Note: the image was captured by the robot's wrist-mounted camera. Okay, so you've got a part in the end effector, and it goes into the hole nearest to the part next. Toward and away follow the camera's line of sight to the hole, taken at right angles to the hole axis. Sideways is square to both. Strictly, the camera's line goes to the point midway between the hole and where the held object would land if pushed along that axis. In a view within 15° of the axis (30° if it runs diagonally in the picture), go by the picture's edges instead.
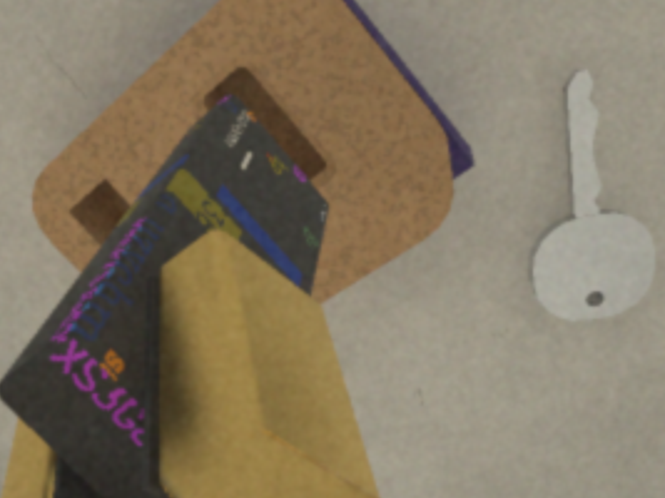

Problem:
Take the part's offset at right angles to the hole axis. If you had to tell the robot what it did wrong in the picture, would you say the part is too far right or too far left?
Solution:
I'd say it's too far right.
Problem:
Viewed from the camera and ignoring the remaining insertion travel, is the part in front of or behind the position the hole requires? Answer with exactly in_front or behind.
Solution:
in_front
